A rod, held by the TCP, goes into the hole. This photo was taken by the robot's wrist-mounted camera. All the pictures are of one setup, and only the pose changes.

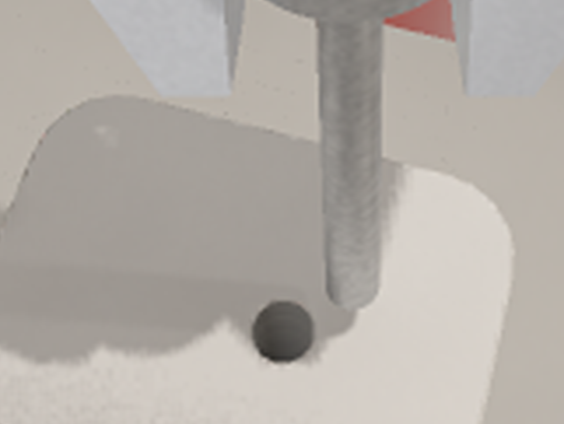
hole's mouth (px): (283,330)
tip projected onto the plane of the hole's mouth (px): (352,303)
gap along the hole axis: 5.8 mm

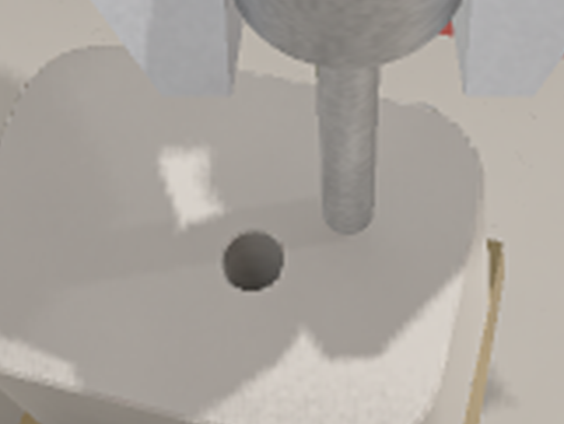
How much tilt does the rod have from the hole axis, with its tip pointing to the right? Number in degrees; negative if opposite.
-5.2
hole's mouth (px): (252,260)
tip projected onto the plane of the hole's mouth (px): (349,215)
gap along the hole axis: 1.5 mm

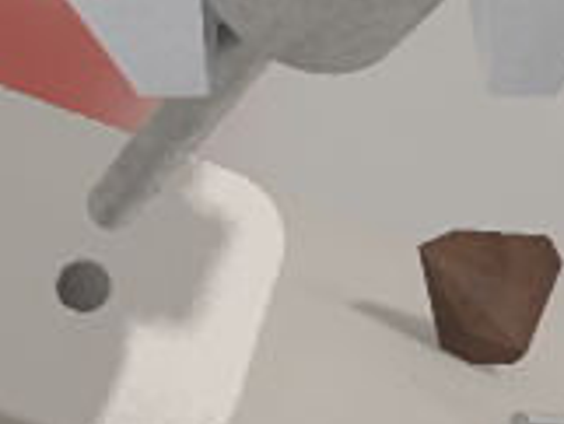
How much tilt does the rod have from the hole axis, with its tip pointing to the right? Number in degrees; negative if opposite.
-10.2
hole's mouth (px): (84,284)
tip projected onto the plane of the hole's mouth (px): (81,308)
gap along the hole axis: 26.9 mm

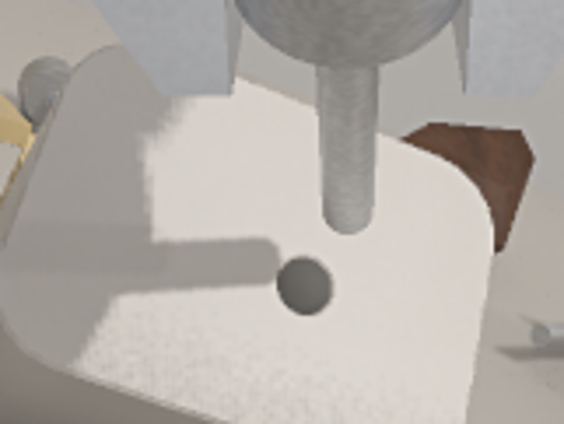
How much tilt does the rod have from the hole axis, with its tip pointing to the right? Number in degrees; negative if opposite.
21.9
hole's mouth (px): (305,285)
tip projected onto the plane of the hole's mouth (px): (304,247)
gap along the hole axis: 12.6 mm

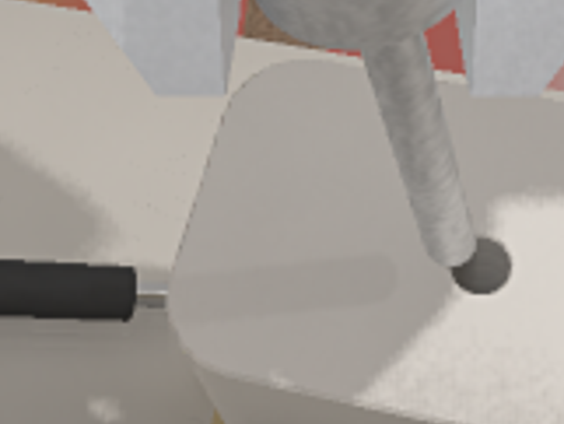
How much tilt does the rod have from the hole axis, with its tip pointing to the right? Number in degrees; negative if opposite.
5.8
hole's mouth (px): (480,264)
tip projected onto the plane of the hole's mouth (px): (451,266)
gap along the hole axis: 6.2 mm
